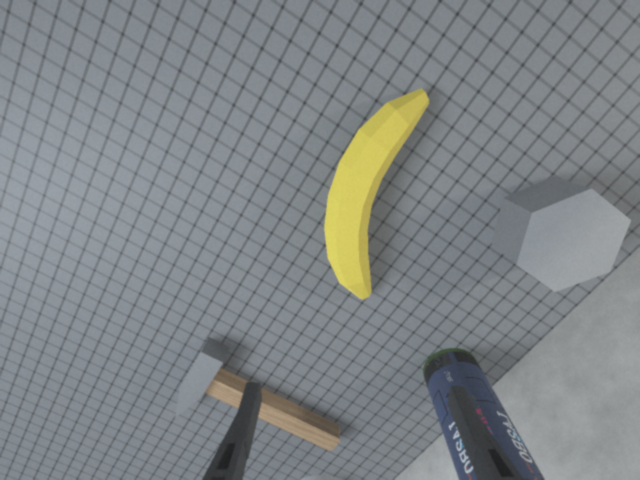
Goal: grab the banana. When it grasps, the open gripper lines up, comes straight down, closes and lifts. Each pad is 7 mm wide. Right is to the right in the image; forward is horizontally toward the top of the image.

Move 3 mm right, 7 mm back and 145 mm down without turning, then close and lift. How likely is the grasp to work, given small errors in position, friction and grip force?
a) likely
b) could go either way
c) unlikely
b

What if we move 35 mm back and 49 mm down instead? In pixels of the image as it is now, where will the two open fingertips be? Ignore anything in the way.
(281, 373) and (412, 375)

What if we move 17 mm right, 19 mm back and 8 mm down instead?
(307, 412) and (478, 415)
